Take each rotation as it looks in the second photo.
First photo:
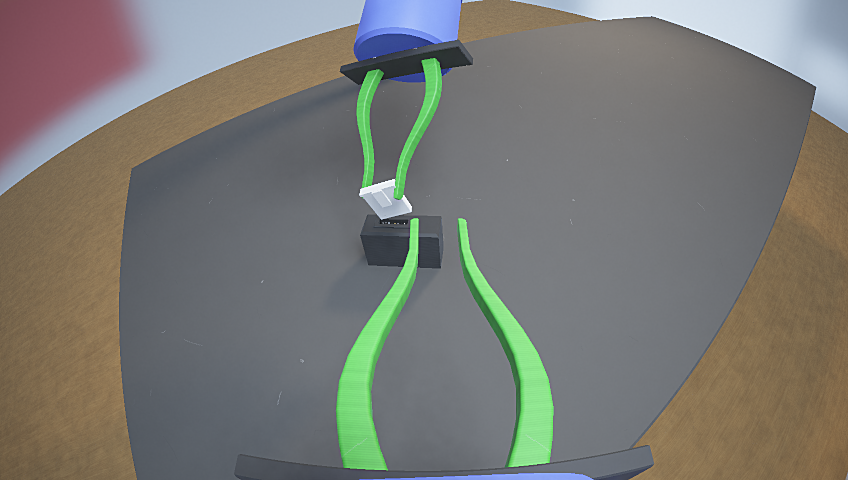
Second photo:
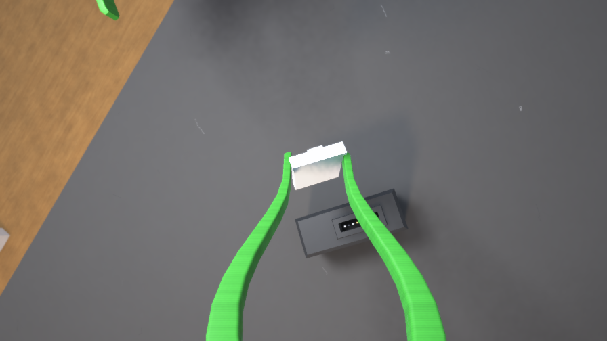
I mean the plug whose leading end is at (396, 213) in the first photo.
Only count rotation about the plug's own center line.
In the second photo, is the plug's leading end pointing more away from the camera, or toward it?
away
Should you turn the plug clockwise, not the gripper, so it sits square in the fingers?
yes
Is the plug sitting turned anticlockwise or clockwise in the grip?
anticlockwise
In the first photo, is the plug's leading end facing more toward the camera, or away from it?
away
